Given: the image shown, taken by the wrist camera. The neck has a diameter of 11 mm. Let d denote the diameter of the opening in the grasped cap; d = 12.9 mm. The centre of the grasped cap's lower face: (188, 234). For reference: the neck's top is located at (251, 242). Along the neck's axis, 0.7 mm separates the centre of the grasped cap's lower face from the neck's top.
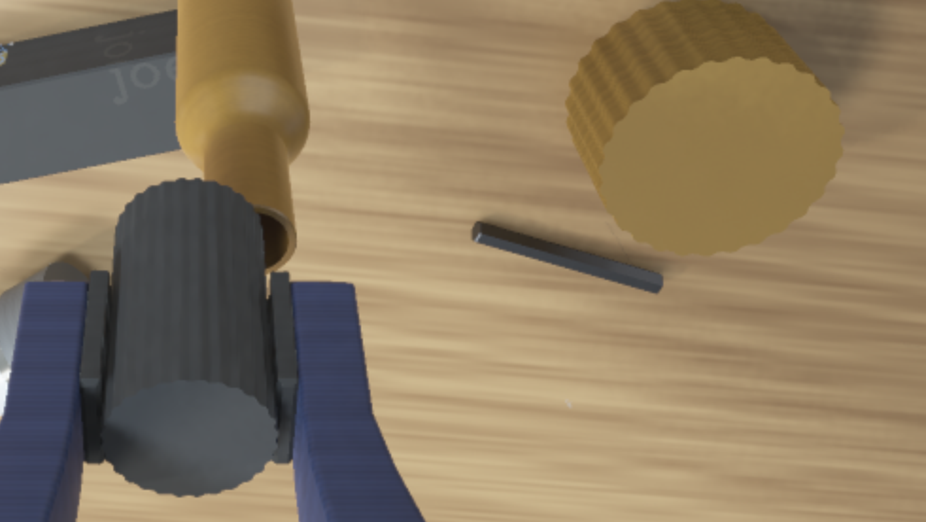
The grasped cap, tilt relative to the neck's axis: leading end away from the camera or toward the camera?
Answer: toward
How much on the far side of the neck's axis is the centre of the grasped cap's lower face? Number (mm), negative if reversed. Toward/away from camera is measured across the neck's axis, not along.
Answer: -2
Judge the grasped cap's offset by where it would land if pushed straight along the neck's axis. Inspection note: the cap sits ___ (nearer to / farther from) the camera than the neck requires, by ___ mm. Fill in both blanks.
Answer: Nearer to, 2 mm
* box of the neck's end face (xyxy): [204, 205, 297, 278]
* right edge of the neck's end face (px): (297, 240)
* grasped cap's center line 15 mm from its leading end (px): (189, 333)
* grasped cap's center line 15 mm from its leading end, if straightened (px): (188, 326)
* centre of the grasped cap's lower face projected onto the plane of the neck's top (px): (188, 230)
